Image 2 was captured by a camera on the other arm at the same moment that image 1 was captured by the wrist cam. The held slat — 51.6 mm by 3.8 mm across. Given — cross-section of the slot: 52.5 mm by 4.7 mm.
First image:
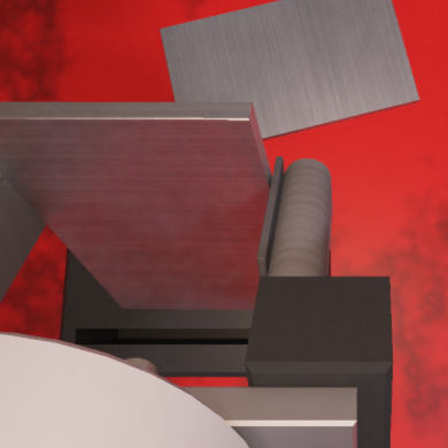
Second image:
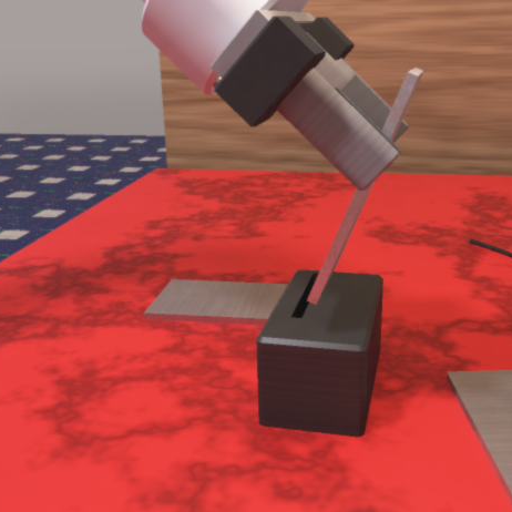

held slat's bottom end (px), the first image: [214, 303]
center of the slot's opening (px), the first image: [163, 336]
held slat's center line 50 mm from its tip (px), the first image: [164, 218]
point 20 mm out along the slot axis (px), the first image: [141, 340]
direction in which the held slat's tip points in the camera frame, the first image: [0.03, 0.54, 0.84]
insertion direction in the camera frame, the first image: [0.00, 0.19, 0.98]
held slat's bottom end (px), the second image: [323, 281]
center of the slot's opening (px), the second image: [308, 293]
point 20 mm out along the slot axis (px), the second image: [308, 251]
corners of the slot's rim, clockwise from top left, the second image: [313, 273], [322, 273], [301, 318], [290, 317]
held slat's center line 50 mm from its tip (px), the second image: [373, 169]
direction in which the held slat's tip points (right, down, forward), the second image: [-0.36, 0.86, 0.37]
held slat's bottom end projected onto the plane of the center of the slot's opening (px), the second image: [323, 311]
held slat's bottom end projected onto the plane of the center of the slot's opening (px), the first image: [224, 303]
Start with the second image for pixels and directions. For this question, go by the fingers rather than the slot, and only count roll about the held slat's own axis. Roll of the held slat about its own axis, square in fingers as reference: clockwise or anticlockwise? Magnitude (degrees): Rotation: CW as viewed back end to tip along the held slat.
clockwise, 1 deg
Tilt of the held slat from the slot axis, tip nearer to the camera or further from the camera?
further
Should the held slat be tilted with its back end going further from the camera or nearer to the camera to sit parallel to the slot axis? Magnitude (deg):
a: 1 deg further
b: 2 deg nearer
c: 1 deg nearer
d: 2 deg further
d
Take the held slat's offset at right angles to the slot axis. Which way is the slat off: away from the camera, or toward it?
toward
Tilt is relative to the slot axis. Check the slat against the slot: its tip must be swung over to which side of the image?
Right
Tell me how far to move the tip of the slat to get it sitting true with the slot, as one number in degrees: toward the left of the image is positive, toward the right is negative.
-22°
